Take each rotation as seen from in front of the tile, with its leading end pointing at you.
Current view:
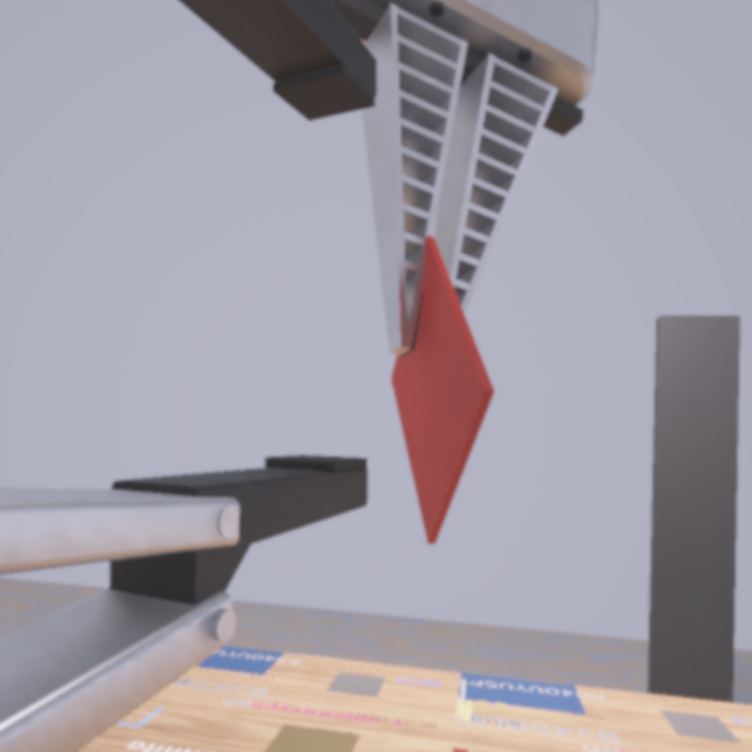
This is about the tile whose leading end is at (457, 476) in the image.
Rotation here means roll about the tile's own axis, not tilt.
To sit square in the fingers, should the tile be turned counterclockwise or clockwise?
Clockwise
